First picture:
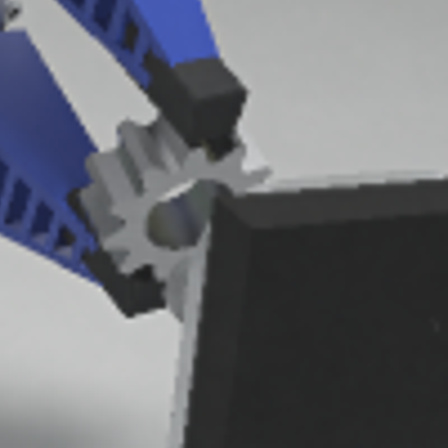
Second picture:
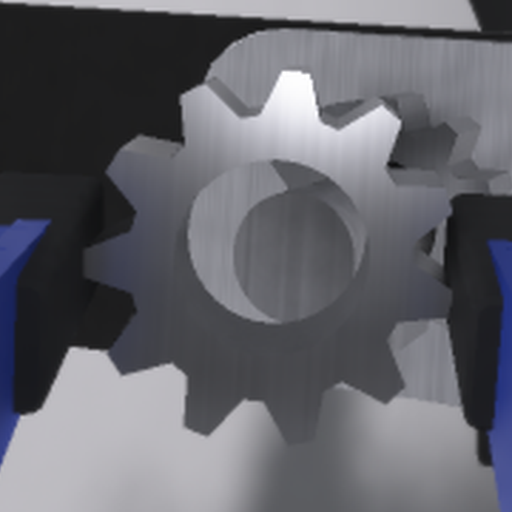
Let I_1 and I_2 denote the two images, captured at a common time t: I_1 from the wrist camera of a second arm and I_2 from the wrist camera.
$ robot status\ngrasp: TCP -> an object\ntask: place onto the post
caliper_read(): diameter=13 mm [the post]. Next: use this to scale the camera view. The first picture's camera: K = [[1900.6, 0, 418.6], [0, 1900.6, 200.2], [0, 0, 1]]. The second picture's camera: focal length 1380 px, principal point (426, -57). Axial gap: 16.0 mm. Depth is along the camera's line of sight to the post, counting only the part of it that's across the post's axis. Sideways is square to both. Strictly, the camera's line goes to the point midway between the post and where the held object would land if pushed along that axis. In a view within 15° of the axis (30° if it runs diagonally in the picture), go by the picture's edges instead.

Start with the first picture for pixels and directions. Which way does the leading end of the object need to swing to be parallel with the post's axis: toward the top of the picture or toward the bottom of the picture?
Up
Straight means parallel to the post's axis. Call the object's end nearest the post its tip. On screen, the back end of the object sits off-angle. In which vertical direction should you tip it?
Down
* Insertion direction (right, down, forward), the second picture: [0.28, 0.06, 0.96]
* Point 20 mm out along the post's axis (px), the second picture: (206, 294)
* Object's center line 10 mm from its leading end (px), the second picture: (272, 254)
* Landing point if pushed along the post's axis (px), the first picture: (236, 255)
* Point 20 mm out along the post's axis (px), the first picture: (147, 233)
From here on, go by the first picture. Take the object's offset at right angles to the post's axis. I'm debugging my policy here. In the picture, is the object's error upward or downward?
Upward
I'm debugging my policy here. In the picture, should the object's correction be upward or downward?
Downward
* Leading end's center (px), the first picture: (190, 215)
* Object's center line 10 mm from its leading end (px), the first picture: (167, 173)
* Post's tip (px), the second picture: (293, 257)
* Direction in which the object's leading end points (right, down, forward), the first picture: [0.44, 0.68, -0.59]
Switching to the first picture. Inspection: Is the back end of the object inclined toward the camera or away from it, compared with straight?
The back end is inclined 14° toward the camera.
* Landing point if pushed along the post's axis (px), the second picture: (339, 210)
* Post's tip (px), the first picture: (203, 285)
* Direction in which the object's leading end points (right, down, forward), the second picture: [-0.07, 0.04, 1.00]
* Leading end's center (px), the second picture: (277, 233)
